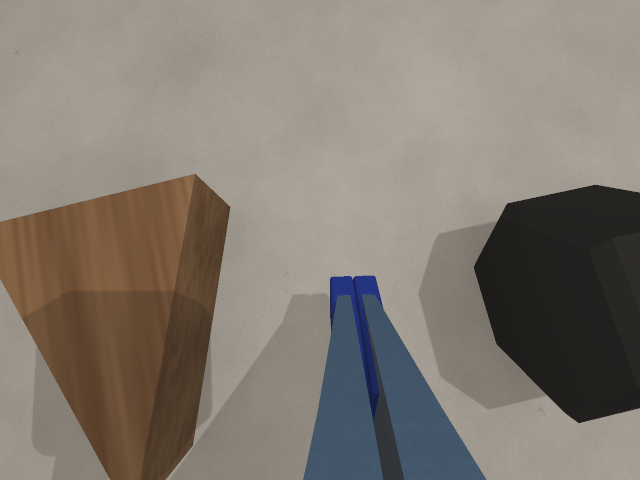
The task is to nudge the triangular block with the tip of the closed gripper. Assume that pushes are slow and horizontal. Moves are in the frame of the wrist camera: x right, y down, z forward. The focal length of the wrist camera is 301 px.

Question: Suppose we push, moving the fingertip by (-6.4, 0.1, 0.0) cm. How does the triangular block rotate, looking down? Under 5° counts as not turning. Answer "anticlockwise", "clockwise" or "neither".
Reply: neither
